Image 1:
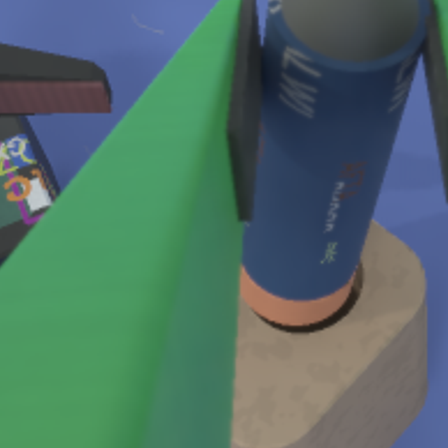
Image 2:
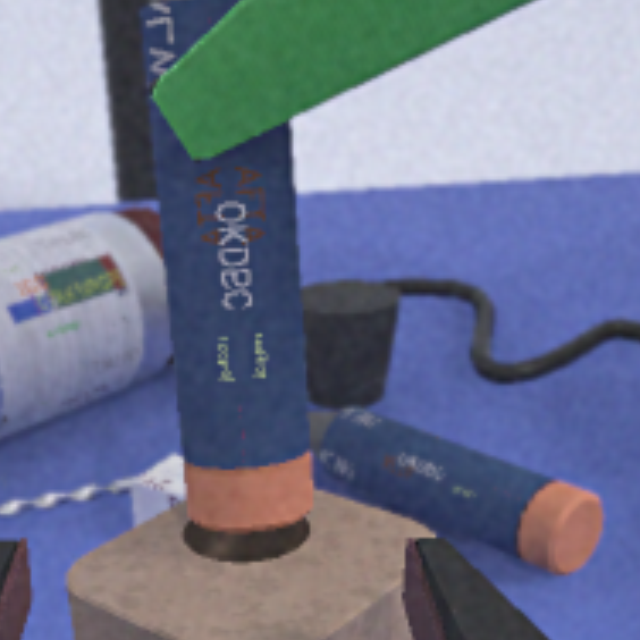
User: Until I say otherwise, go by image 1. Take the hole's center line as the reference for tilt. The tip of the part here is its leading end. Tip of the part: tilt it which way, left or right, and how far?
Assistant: 10.7° to the right
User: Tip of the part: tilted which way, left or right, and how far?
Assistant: 10.7° to the left
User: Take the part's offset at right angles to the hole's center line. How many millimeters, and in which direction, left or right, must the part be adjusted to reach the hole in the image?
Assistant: 1.3 mm, right
